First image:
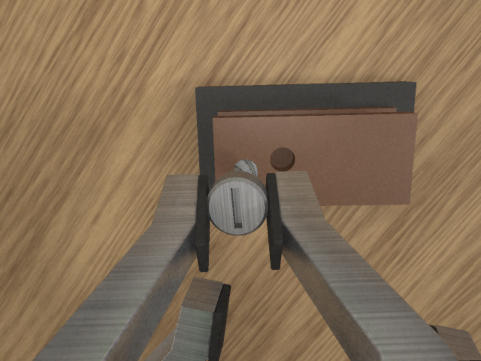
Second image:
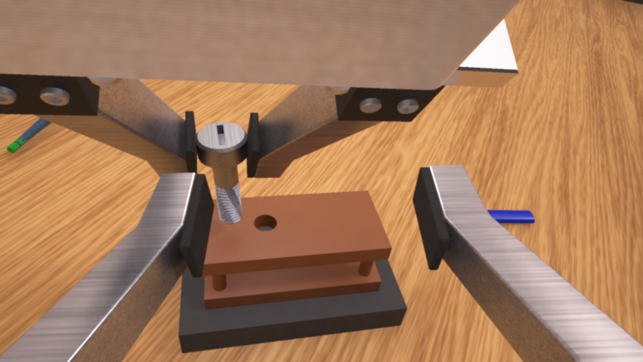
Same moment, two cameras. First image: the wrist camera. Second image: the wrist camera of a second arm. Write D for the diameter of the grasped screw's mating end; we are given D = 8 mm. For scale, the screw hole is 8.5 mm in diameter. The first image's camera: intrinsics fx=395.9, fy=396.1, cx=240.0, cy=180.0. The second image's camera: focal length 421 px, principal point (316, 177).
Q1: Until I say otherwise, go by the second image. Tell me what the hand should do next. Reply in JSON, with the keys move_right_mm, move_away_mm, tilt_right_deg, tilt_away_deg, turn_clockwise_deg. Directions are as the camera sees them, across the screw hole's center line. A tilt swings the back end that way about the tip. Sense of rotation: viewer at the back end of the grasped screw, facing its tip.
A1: {"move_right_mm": 12.3, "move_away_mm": 2.7, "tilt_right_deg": 3, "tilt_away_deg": 1, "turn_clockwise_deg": 0}
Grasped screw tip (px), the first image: (245, 170)
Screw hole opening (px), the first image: (282, 159)
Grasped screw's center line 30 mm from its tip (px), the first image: (238, 201)
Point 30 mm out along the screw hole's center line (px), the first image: (290, 184)
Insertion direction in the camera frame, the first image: [0.03, -0.27, 0.96]
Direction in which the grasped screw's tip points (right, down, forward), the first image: [0.08, -0.29, 0.96]
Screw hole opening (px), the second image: (265, 222)
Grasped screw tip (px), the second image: (230, 216)
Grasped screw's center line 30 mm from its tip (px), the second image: (222, 147)
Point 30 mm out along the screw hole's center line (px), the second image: (267, 157)
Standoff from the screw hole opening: 6 mm
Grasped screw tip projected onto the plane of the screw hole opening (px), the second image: (231, 229)
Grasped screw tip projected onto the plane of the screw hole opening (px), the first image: (246, 166)
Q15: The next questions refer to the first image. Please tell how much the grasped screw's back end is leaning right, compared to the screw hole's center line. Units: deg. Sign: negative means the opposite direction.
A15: -3
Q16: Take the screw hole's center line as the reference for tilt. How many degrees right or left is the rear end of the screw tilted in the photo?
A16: 3° left.
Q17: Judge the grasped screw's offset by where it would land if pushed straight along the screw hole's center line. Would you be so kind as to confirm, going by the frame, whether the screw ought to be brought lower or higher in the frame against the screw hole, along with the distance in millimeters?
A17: Higher, 2 mm
